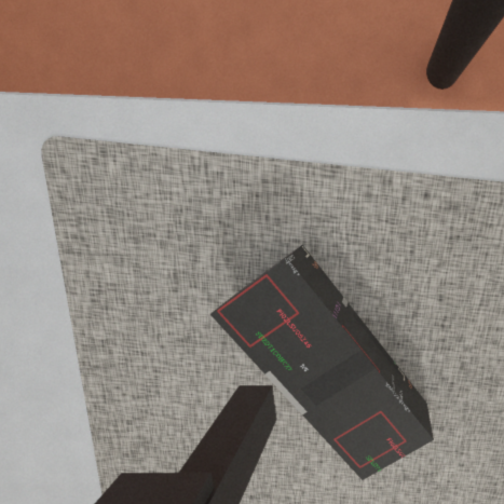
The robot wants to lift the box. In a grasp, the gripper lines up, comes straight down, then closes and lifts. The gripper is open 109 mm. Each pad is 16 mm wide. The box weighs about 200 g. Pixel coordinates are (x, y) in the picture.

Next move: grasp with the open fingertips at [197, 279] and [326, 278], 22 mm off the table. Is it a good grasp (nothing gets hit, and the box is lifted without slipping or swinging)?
No.
